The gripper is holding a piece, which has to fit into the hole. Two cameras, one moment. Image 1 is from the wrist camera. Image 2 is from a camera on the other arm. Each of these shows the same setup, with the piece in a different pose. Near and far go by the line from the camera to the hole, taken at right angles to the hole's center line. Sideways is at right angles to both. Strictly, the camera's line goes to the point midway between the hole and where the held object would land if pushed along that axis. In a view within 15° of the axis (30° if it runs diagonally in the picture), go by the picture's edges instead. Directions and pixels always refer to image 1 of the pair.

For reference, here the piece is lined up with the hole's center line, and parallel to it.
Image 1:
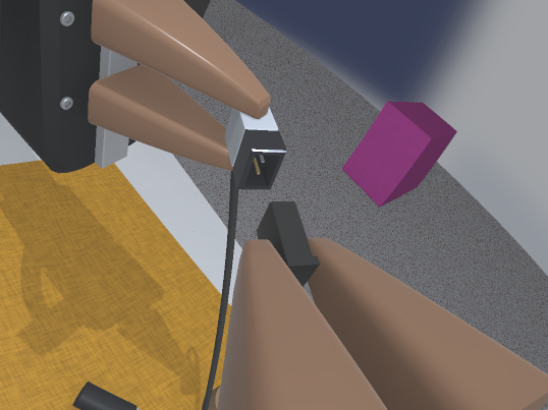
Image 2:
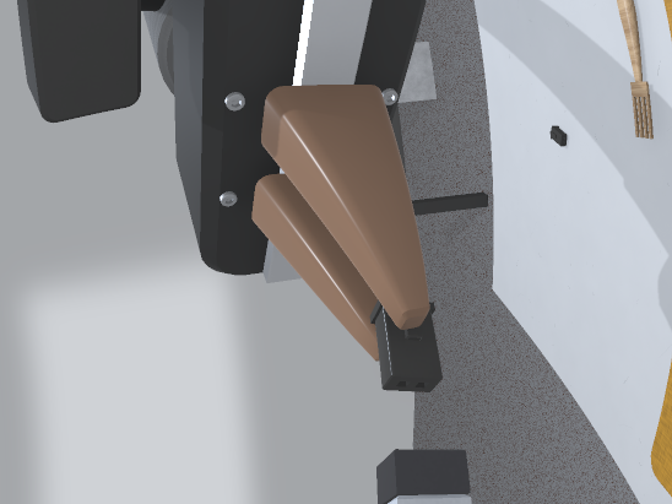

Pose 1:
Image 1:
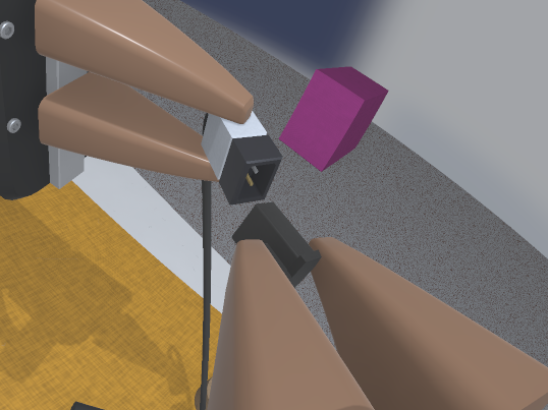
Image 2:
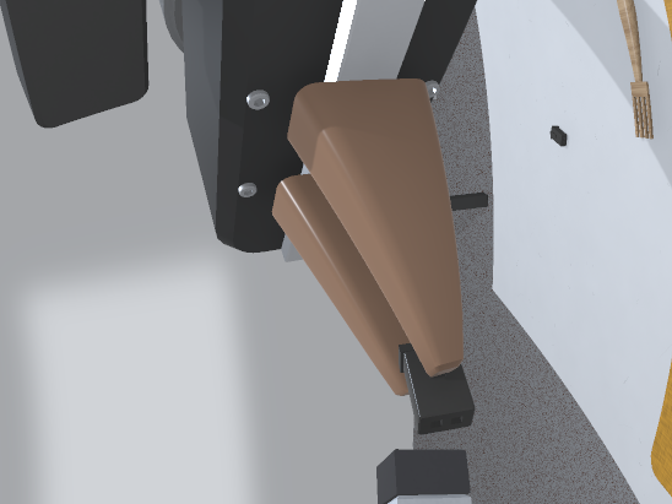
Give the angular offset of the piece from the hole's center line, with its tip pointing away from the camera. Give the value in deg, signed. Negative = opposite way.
-6

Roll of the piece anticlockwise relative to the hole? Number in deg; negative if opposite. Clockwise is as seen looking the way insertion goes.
-19

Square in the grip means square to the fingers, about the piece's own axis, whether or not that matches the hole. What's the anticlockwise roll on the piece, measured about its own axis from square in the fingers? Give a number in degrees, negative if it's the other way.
-19

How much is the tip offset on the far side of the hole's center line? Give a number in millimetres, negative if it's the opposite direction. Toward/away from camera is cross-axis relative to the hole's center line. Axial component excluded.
3.3

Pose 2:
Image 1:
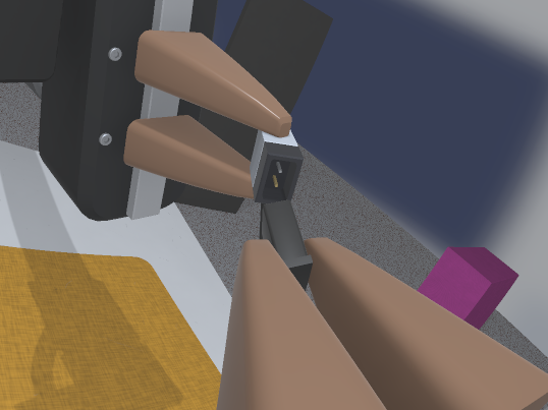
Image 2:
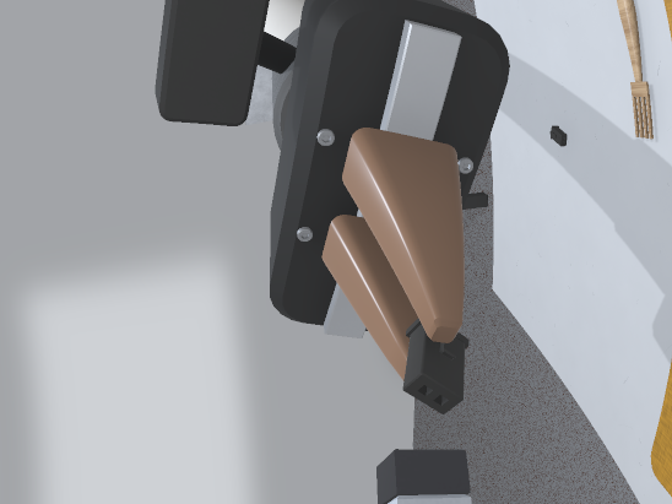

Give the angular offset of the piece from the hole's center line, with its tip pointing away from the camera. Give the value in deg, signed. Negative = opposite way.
-22

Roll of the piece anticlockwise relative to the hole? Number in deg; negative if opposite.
17

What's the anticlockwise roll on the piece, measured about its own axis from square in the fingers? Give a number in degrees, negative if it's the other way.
17

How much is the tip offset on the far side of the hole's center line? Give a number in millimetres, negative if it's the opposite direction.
2.5
